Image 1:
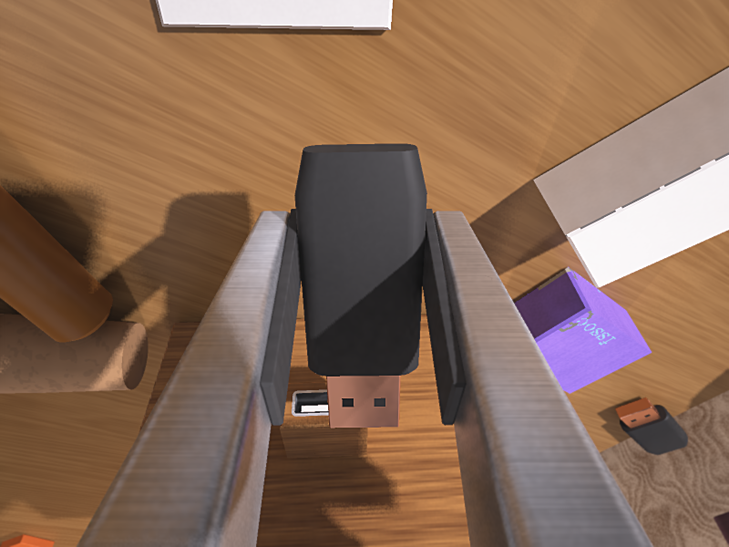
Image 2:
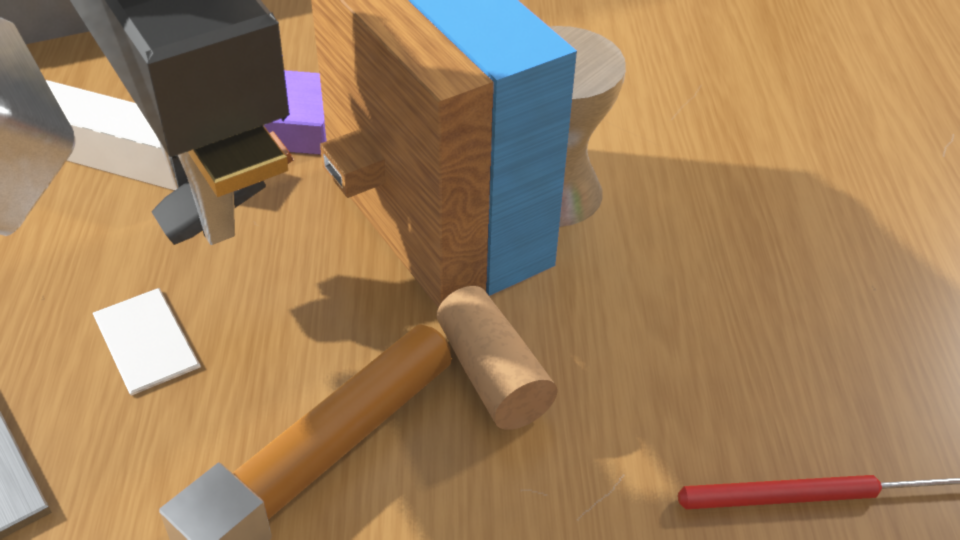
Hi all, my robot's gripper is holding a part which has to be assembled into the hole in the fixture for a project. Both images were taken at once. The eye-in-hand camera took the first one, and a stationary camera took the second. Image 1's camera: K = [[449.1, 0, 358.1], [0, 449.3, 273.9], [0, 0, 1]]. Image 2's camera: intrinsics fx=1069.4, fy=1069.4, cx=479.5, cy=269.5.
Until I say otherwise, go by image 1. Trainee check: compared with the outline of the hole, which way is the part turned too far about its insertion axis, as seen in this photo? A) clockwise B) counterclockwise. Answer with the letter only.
A

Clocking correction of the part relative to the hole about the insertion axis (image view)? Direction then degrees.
CCW 2.4 deg
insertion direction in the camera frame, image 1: [0.00, 0.71, 0.70]

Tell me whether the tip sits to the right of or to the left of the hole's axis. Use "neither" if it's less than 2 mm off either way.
right

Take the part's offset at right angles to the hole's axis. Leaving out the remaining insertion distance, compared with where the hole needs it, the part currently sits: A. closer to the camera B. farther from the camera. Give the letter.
A

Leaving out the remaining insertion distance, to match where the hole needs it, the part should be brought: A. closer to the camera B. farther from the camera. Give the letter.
B
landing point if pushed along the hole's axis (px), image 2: (319, 132)

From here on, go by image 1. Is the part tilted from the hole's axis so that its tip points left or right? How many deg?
left, 0.4 degrees
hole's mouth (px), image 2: (333, 171)
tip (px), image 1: (364, 419)
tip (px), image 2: (283, 145)
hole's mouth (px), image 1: (324, 402)

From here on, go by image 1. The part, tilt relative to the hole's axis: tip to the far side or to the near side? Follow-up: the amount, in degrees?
near side, 19.1 degrees

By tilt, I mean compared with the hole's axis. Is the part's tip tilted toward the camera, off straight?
Yes.
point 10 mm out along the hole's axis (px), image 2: (305, 181)
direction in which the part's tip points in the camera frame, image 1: [0.02, 0.90, 0.43]
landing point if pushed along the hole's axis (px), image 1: (363, 451)
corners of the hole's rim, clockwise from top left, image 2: (324, 155), (341, 176), (342, 187), (325, 166)
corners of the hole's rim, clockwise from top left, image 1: (295, 393), (352, 391), (353, 411), (294, 413)
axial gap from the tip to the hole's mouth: 12.9 mm
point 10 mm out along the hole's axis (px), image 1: (321, 376)
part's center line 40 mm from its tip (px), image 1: (360, 196)

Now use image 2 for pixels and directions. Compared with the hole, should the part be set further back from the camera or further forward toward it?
Further back

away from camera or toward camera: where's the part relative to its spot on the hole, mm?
toward camera, 1.4 mm

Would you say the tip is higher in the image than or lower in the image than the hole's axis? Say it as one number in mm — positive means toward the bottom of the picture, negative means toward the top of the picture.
-13.3
